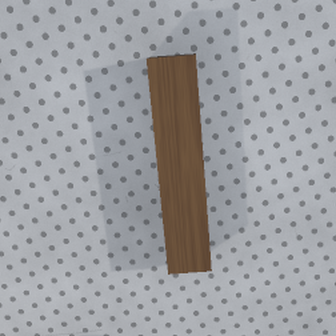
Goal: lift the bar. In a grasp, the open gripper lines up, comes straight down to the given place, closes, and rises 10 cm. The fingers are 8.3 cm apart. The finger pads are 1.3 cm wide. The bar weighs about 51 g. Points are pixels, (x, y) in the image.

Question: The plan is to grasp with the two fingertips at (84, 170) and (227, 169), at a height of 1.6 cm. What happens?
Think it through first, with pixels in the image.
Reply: Way in: clear.
The fingers overlap it by 1.0 cm from their tips.
Width at the pads: 2.6 cm
Once gripped, the pads press on it head-on.
Weight: about 51 g
Center of mass: (181, 165), 0.2 cm horizontally from the middle of where it's gripped
The pads can hold that.
Answer: It's held firmly, and lifts cleanly.
